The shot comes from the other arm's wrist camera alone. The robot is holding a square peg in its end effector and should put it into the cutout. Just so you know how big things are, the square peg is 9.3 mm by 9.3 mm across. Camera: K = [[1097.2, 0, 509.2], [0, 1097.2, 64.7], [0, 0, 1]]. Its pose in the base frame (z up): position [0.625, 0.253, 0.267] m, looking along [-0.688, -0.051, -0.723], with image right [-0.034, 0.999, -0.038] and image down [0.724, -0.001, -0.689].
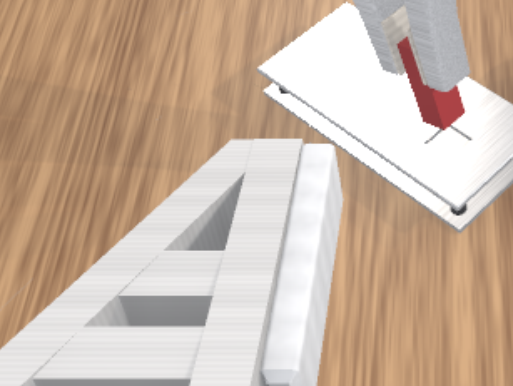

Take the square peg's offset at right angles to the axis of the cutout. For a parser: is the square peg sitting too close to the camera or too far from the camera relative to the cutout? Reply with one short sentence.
It is too far from the camera.

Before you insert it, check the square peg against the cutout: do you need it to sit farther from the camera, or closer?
Closer

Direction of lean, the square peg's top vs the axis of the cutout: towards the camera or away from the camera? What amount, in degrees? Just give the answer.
13° away

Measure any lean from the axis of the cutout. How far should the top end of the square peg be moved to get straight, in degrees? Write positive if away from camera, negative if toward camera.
-13°

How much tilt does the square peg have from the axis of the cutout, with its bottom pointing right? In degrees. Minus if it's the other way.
+9
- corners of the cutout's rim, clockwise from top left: [424, 142], [447, 122], [472, 138], [449, 159]

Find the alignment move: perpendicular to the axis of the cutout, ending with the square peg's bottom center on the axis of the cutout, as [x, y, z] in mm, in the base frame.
[3.0, 0.9, 0.0]

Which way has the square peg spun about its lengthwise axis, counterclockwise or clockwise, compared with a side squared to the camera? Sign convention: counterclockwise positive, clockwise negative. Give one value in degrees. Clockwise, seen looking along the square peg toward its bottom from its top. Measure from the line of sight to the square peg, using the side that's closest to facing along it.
+36
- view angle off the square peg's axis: 54°

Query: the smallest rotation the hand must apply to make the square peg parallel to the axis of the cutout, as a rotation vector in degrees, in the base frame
[-11, 11, 0]
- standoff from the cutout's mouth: 7.3 mm
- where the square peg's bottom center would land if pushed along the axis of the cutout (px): [446, 133]
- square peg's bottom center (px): [444, 117]

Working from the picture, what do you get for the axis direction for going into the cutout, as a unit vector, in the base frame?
[0.00, 0.00, -1.00]

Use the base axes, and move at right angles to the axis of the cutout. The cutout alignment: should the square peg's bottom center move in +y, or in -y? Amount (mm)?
0.9 mm +y
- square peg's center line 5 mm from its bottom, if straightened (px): [442, 106]
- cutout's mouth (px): [448, 140]
